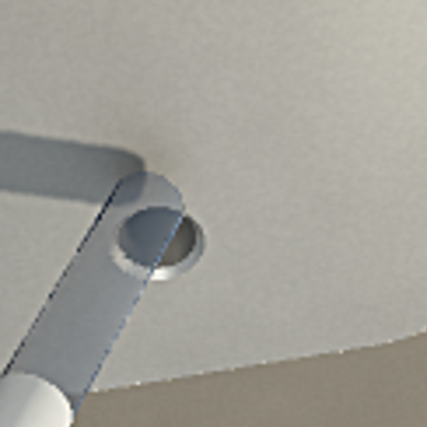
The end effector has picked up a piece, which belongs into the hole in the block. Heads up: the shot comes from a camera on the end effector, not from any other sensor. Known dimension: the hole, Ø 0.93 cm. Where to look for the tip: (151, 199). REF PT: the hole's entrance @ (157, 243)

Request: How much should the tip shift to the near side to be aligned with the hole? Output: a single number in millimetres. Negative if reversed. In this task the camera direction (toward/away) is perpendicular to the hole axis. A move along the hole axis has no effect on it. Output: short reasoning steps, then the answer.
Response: Tip at (151, 199), hole at (157, 243)
Gap along the axis ≈ 2.8 mm
Pushed straight in, it lands at (150, 183)
Its miss has a component of 60.5 px to the near side
Scale that way ≈ 6.74 px/mm
Offset = 60.5 / 6.74 = 9.0 mm
So: -9.0
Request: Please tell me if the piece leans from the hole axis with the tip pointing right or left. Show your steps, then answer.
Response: Tip at (151, 199)
30 mm back along its center line: (54, 366)
If it were straight, that would be at (158, 385)
The difference has a component of 102.7 px left
At about 9.9 px/mm, that's 102.7 / 9.9 = 10.4 mm
Its back end leans asin(10.4 / 30) = 20° that way, so its tip points right
So: right
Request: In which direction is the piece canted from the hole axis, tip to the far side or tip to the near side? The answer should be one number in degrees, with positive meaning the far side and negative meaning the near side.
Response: 3
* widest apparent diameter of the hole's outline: 79 px
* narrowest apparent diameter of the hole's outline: 60 px
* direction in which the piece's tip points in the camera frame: [0.36, -0.64, 0.68]
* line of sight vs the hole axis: 40 degrees
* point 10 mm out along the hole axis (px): (159, 300)
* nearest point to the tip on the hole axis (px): (158, 259)
